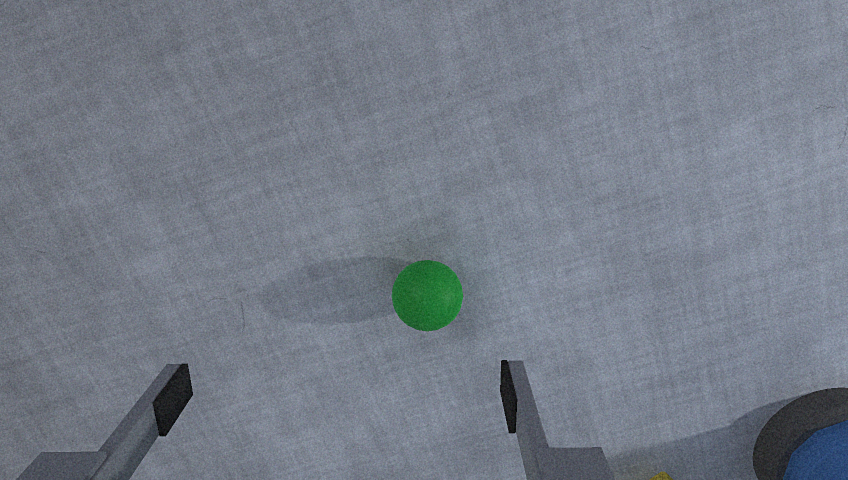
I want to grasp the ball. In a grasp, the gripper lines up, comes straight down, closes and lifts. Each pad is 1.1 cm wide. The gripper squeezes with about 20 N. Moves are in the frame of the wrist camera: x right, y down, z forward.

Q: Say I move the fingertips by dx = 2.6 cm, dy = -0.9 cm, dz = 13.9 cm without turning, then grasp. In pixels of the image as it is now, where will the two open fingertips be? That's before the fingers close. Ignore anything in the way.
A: [344, 298] and [513, 297]

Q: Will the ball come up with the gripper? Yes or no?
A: Yes

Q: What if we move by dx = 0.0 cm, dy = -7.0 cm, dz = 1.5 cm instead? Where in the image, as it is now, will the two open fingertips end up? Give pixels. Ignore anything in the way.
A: [210, 148] and [494, 144]

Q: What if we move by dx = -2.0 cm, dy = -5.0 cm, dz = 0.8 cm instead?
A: [138, 210] and [433, 207]

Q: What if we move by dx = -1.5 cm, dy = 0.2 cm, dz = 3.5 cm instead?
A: [189, 361] and [445, 358]

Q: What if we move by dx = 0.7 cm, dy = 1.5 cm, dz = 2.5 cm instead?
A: [240, 403] and [509, 401]
